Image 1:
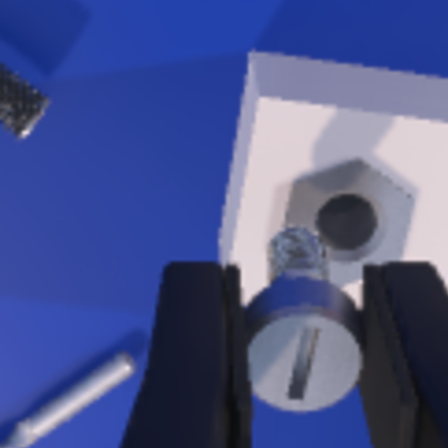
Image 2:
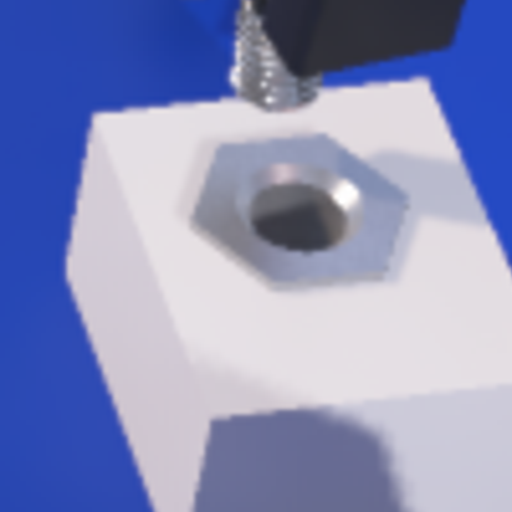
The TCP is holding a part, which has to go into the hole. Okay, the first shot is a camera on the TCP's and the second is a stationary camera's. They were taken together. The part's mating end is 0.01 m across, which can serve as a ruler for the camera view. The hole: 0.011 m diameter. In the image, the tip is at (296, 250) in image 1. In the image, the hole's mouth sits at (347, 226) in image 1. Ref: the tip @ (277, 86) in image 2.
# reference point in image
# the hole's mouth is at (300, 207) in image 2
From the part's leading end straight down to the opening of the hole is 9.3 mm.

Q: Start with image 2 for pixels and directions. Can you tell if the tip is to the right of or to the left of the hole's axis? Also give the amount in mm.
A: 5.2 mm left
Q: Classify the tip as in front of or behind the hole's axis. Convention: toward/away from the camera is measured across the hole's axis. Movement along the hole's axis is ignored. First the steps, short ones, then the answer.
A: Image 2: tip at (277, 86), hole at (300, 207)
Image 1: tip at (296, 250), hole at (347, 226)
Let g be the gap along the axis, d the offset away from image 2's camera, and s the offset to the right in image 2
s ≈ -5.2 mm
In image 2 it looks 12.4 mm out along the axis: 0.73 g + 0.69 d = 12.4
In image 1 it looks 1.5 mm out along the axis: 0.45 g - 0.68 d - 0.58 s = 1.5
Solving: g = 9.2 mm, d = 8.3 mm
Final answer: Behind
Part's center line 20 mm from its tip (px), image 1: (300, 315)
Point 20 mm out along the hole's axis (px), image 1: (361, 280)
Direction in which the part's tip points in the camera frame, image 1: [0.06, -0.44, 0.90]
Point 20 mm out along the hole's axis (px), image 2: (329, 74)
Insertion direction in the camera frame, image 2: [-0.05, 0.65, 0.76]
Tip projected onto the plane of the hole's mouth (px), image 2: (264, 147)
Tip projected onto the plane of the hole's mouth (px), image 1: (291, 226)
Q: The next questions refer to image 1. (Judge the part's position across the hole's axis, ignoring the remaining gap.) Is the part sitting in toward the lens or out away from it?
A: in
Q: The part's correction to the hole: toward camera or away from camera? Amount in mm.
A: Away from camera, 2.5 mm.
